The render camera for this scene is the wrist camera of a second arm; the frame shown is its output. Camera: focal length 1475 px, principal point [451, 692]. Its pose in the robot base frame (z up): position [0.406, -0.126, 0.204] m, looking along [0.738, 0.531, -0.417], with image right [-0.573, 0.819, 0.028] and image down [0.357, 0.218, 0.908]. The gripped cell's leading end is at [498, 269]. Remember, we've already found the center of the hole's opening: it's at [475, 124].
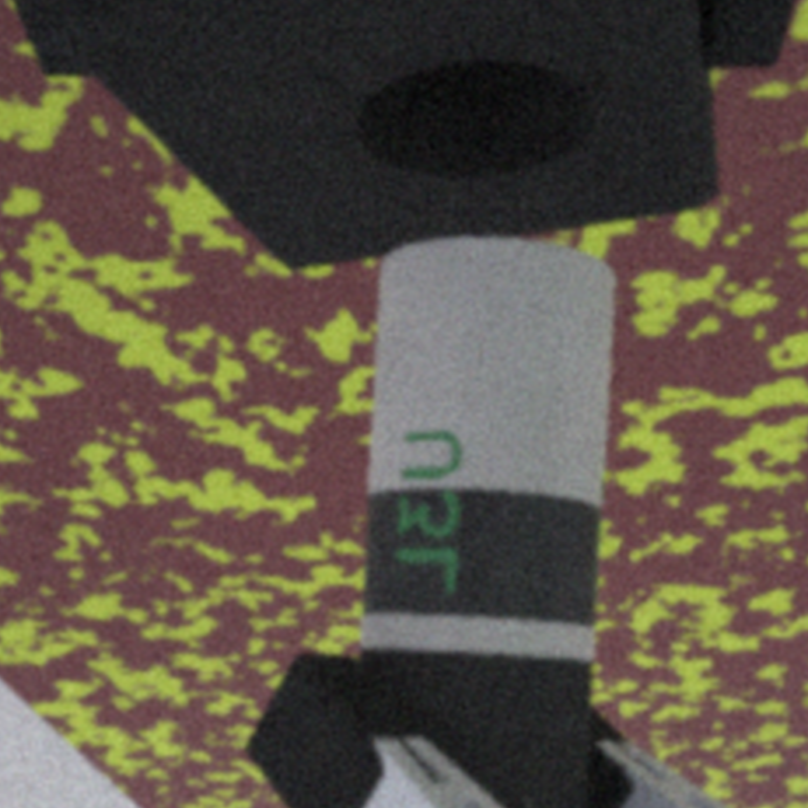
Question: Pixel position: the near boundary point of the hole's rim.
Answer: [471, 61]
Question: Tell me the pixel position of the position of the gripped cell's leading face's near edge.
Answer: [495, 233]
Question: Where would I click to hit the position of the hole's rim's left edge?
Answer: [354, 132]
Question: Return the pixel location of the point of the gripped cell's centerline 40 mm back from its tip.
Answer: [473, 714]
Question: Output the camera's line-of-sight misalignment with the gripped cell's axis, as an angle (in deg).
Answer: 74°
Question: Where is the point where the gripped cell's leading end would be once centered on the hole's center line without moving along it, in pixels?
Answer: [482, 264]
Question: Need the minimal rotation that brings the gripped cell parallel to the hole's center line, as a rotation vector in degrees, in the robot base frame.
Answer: [-1, -8, 2]
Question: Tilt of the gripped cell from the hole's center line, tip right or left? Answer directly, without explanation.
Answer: right
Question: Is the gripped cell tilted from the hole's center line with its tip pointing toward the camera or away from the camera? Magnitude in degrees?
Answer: toward, 5°
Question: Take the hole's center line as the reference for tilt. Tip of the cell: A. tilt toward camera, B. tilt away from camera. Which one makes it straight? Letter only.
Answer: B
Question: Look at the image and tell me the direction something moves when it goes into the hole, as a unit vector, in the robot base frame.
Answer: [-0.26, -0.21, -0.94]
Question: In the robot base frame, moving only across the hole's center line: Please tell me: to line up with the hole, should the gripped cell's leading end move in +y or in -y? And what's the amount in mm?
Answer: -y, 1.9 mm
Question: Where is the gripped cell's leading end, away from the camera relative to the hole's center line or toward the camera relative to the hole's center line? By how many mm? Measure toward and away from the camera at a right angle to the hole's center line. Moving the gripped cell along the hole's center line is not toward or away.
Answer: away, 1.5 mm
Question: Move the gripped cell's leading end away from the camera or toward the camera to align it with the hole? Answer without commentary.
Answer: toward
